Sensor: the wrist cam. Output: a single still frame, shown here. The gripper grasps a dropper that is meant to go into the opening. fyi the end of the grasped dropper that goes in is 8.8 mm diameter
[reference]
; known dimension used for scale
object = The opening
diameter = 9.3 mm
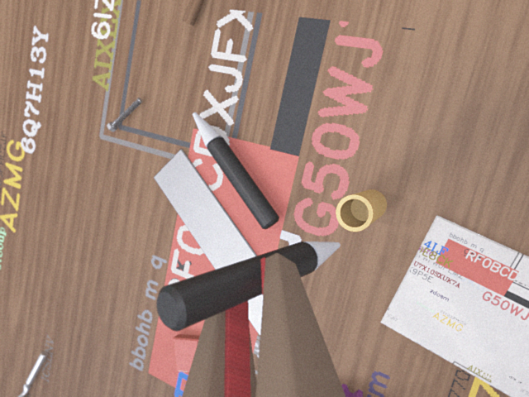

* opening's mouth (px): (354, 213)
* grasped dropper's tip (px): (337, 244)
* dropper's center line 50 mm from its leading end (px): (218, 290)
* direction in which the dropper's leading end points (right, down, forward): [0.65, -0.11, 0.75]
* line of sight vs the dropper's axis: 33.2 degrees
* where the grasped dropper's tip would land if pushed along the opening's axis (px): (344, 240)
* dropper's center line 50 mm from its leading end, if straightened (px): (275, 289)
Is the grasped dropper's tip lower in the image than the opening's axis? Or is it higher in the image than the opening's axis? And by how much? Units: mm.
lower, 9.1 mm
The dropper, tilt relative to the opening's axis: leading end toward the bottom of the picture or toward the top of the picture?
up
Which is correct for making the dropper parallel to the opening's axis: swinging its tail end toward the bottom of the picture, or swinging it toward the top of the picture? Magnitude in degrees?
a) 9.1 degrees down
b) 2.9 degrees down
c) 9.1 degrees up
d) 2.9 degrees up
d
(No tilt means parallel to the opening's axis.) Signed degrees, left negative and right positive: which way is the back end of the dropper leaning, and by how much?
-16.6°
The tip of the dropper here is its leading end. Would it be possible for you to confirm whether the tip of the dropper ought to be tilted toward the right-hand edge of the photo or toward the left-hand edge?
It ought to be tilted toward the left-hand edge.
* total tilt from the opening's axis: 16.9 degrees
